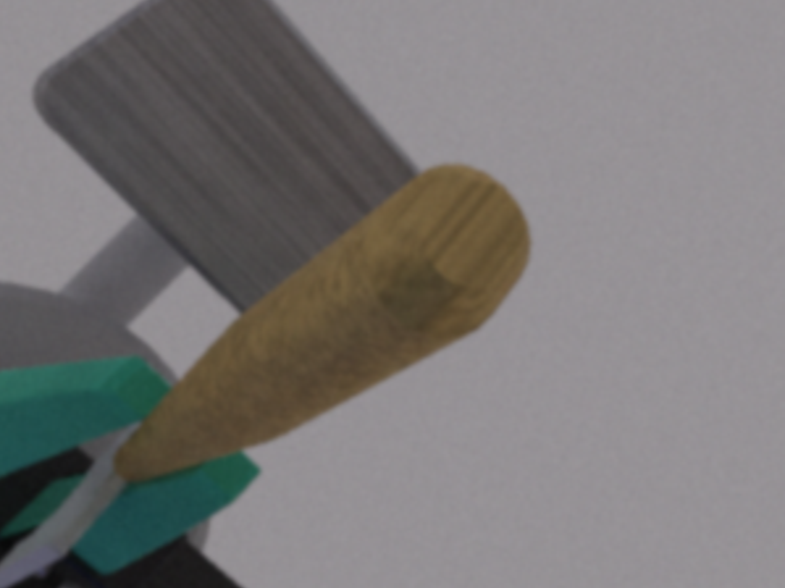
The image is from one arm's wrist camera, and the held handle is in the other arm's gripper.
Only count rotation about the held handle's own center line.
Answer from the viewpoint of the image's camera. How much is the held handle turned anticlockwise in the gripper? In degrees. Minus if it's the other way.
4
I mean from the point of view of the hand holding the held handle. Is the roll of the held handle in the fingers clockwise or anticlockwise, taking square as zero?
clockwise
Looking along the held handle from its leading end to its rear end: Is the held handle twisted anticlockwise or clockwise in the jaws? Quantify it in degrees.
4° anticlockwise
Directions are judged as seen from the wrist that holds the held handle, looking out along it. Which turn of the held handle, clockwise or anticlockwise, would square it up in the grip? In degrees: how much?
4° anticlockwise
